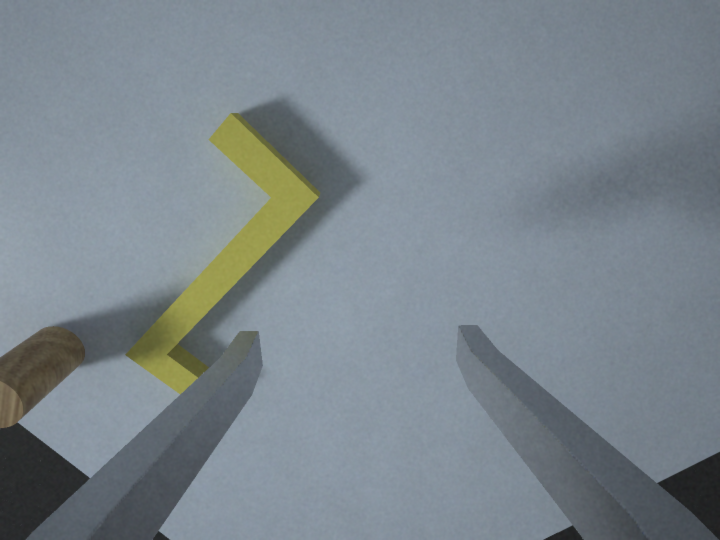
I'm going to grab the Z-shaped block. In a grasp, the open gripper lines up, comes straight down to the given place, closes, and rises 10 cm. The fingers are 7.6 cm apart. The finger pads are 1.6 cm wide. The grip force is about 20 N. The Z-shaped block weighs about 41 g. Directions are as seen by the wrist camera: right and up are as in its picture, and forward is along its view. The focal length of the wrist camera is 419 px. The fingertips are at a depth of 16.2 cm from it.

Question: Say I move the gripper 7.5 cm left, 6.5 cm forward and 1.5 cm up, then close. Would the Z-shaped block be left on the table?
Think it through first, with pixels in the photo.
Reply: Open fingertips: [151, 298] and [291, 294]
Their height above the table: 0.7 cm
Way in: clear.
The fingers overlap it by 0.6 cm from their tips.
Width at the pads: 3.4 cm
Once gripped, the pads press on it head-on.
Weight: about 41 g
Center of mass: [219, 276], 1.6 cm horizontally from the middle of where it's gripped
The pads can hold that.
Answer: No

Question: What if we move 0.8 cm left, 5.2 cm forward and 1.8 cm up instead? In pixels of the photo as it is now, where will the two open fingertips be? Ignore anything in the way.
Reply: [270, 294] and [418, 290]

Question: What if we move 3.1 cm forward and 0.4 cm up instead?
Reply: [276, 328] and [441, 324]
